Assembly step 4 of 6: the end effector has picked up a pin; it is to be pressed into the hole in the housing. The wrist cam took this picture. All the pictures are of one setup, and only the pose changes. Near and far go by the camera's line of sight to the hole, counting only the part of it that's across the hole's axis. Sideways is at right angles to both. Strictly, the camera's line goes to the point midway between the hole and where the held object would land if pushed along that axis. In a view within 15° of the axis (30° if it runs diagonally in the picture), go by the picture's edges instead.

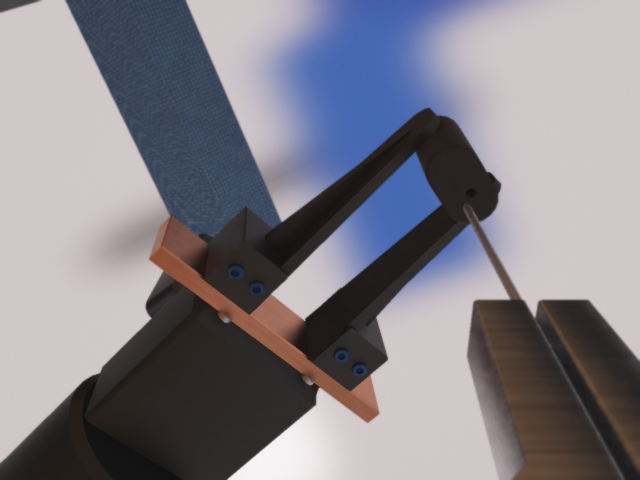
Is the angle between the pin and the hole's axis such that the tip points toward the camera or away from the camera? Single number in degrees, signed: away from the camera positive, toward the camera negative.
3

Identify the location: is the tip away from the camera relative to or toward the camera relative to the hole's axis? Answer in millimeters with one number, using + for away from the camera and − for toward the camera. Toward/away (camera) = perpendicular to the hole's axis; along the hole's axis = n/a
-5

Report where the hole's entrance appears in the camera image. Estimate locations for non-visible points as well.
x=470, y=193

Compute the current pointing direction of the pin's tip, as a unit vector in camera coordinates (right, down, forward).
[0.00, -0.43, 0.90]

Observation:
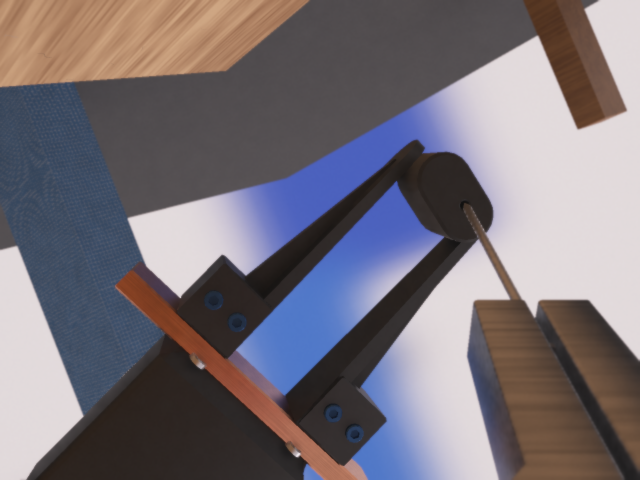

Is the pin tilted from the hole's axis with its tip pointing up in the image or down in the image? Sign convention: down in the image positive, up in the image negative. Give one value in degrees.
-20

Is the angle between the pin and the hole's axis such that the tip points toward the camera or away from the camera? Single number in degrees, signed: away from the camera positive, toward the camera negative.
2

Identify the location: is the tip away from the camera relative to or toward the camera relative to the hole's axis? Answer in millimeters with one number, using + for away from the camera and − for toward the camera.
-2

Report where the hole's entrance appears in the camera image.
x=465, y=205

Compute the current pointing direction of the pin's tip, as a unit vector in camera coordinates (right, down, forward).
[0.00, -0.43, 0.90]

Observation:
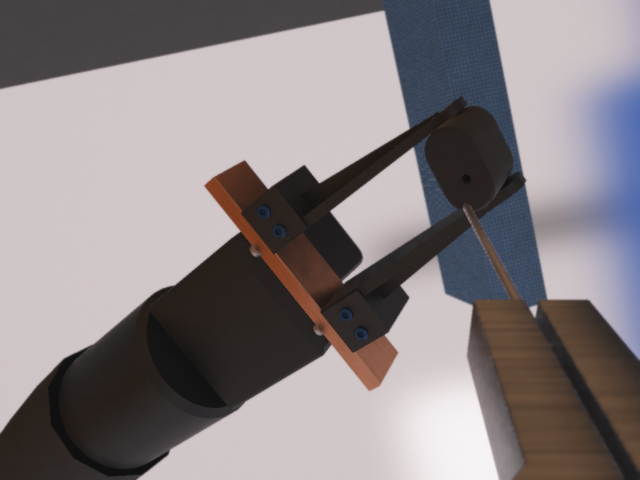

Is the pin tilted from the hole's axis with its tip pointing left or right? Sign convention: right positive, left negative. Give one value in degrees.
-27

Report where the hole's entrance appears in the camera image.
x=465, y=179

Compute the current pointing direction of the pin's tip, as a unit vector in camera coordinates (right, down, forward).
[0.00, -0.43, 0.90]

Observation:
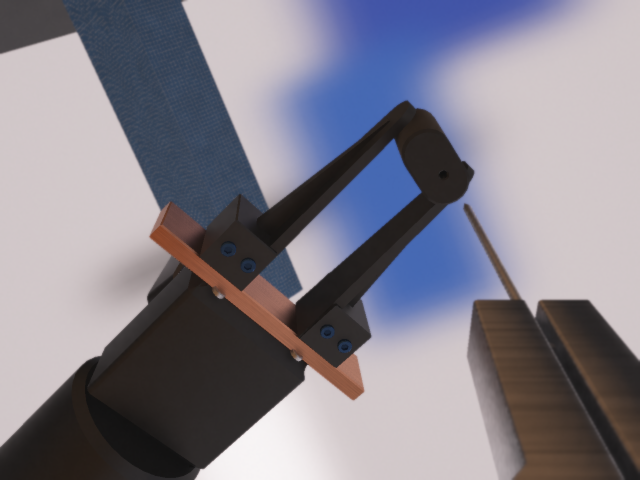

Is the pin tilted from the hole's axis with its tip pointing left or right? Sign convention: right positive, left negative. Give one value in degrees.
0

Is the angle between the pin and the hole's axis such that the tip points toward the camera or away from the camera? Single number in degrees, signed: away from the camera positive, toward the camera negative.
0

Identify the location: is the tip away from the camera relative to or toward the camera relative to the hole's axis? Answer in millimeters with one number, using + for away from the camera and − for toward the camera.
-3

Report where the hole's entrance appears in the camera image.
x=443, y=175

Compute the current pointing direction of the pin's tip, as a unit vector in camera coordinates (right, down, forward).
[0.00, -0.43, 0.90]

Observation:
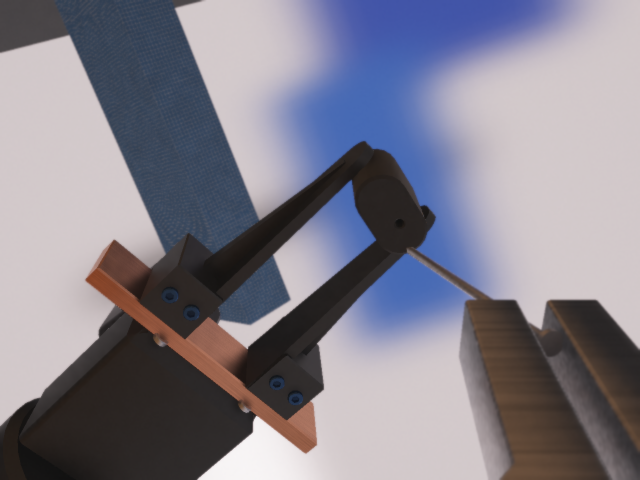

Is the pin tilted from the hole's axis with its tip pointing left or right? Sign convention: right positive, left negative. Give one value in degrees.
-16

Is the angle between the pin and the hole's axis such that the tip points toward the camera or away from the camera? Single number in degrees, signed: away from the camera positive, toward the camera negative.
7

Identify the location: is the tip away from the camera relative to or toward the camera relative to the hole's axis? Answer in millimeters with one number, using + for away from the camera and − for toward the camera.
0

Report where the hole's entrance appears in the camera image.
x=399, y=223

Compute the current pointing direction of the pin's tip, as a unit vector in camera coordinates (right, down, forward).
[-0.23, -0.22, 0.95]

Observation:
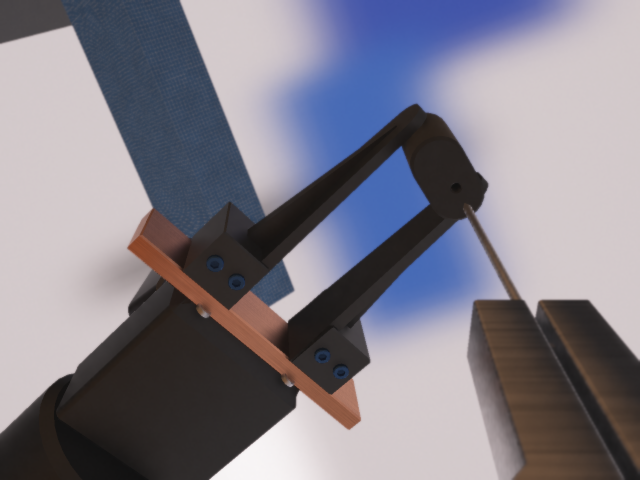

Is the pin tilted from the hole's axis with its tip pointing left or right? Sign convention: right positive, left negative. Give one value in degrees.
0

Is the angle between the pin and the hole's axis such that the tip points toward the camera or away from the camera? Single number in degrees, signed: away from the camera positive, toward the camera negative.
0

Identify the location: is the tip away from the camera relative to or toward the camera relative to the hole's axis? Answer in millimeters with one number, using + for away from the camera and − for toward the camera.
0

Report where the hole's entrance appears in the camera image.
x=456, y=187

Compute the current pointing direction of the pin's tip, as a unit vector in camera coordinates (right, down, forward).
[0.00, -0.43, 0.90]

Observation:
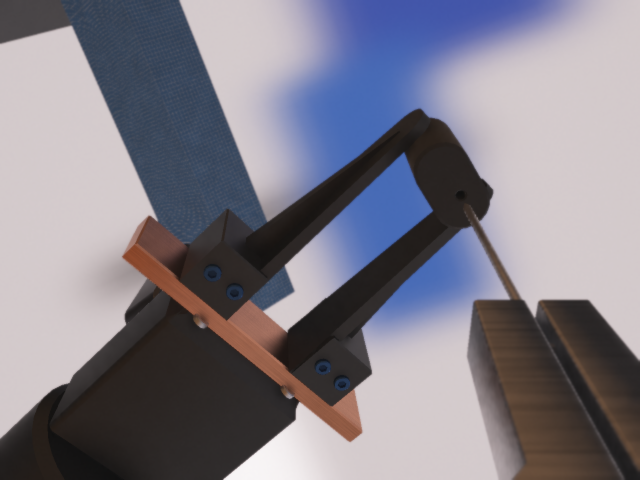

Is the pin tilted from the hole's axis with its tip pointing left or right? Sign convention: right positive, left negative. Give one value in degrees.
0

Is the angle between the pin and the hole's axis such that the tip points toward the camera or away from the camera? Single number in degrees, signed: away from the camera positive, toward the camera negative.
0

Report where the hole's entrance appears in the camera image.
x=460, y=195

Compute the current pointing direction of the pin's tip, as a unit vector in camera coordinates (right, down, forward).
[0.00, -0.43, 0.90]

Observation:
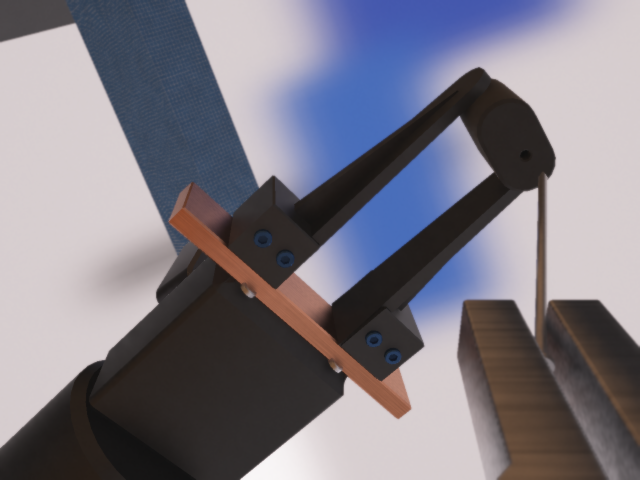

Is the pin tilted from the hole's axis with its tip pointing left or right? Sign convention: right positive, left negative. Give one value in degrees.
16

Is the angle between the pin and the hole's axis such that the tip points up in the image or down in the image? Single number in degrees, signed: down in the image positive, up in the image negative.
-10

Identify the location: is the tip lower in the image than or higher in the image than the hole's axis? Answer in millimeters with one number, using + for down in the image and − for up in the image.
2

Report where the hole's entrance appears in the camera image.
x=525, y=155

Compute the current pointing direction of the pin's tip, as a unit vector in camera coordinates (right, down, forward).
[0.28, -0.57, 0.78]
